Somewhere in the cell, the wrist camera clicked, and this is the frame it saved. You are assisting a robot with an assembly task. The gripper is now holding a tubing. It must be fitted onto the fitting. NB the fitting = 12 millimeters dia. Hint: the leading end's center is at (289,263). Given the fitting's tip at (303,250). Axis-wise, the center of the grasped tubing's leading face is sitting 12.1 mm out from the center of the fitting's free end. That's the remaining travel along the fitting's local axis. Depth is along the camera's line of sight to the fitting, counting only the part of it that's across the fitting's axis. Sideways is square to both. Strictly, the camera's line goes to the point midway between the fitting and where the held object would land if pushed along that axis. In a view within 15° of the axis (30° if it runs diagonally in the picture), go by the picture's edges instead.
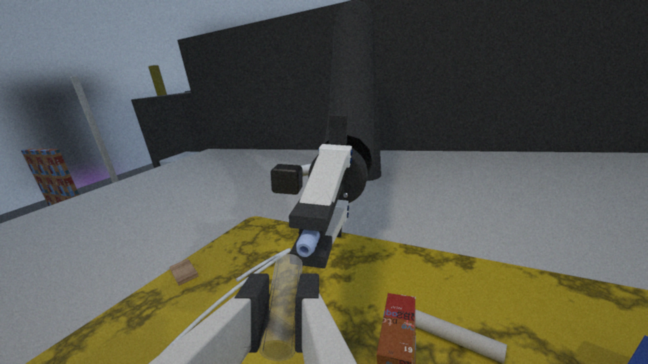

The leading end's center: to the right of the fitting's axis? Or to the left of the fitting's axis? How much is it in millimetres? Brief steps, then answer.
Leading end at (289,263), fitting at (303,250)
Gap along the axis ≈ 12.1 mm
Pushed straight on, it lands at (294,252)
Its miss has a component of 7.4 px to the left
Scale that way ≈ 1.62 px/mm
Offset = 7.4 / 1.62 = 4.6 mm
Final answer: Left, 4.6 mm
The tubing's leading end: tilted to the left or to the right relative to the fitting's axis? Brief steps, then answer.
Leading end at (289,263)
50 mm back along its center line: (277,348)
If it were straight, that would be at (253,334)
The difference has a component of 27.9 px to the right
At about 2.34 px/mm, that's 27.9 / 2.34 = 11.9 mm
Its tail end leans asin(11.9 / 50) = 14° that way, so its leading end points to the left
Final answer: Left
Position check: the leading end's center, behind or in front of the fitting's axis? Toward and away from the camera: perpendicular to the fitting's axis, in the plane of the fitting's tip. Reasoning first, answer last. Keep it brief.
Leading end at (289,263), fitting at (303,250)
Gap along the axis ≈ 12.1 mm
Pushed straight on, it lands at (294,252)
Its miss has a component of 5.5 px away from the viewer
Scale that way ≈ 1.33 px/mm
Offset = 5.5 / 1.33 = 4.1 mm
Final answer: Behind
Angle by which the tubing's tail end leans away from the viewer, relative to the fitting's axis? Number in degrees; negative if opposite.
4
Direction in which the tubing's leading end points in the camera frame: [-0.01, -0.49, 0.87]
